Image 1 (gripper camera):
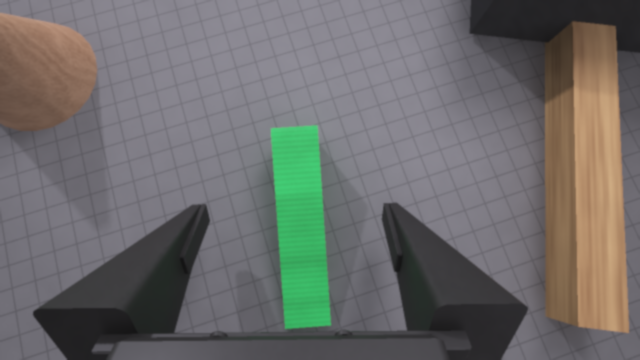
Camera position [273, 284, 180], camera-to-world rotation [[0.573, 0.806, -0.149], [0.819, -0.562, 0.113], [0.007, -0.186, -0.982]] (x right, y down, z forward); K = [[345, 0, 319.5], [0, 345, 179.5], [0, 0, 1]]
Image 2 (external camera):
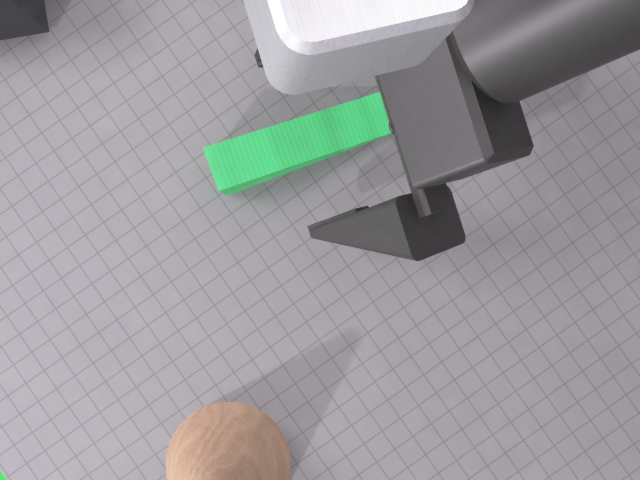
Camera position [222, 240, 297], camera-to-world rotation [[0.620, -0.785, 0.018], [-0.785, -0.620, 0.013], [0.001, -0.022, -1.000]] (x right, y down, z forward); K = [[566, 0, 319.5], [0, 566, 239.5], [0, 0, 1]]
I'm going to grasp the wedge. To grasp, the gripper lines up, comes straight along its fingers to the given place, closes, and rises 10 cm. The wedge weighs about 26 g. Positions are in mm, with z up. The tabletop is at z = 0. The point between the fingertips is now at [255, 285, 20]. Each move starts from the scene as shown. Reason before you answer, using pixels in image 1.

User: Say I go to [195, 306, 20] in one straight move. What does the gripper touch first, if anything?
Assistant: Path of the gripper's tip: [295, 211] to [264, 88]
Height above the table: 20 mm to 20 mm
Nothing is in the way.
Answer: Nothing

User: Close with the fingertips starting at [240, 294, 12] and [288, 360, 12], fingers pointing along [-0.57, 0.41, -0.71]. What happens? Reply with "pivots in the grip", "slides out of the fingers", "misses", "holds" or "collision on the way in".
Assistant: Open fingertips: [296, 178] and [459, 181]
Their height above the table: 12 mm
Way in: a finger hits the wedge at [291, 200].
Answer: collision on the way in

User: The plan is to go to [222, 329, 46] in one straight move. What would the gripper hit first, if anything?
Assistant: Path of the gripper's tip: [295, 211] to [335, 82]
Height above the table: 20 mm to 46 mm
Nothing is in the way.
Answer: Nothing

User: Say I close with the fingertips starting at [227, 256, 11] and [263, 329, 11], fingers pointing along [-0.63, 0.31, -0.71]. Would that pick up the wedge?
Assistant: Open fingertips: [217, 200] and [378, 176]
Their height above the table: 11 mm
Way in: clear.
The fingers overlap it by 12 mm from their tips.
Width at the pads: 23 mm
Once gripped, the pads press on it head-on.
Weight: about 26 g
Center of mass: [300, 203]
The pads can hold that.
Answer: Yes

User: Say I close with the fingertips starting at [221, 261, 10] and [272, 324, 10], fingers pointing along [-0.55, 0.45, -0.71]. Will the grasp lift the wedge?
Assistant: Open fingertips: [220, 185] and [382, 196]
Their height above the table: 10 mm
Way in: clear.
The fingers overlap it by 13 mm from their tips.
Width at the pads: 23 mm
Once gripped, the pads press on it about 5° from head-on.
Weight: about 26 g
Center of mass: [300, 203]
The pads can hold that.
Answer: Yes.
